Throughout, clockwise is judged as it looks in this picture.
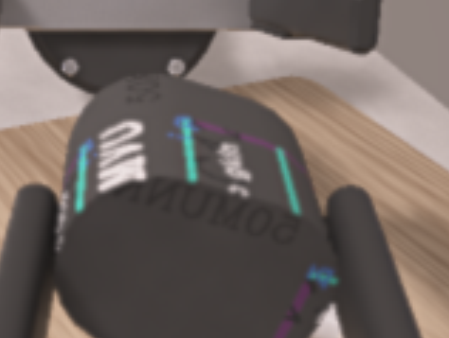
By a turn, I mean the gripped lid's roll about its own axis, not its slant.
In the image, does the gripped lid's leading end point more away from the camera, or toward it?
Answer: Away
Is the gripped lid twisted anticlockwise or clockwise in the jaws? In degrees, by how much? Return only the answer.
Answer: Clockwise, 19°
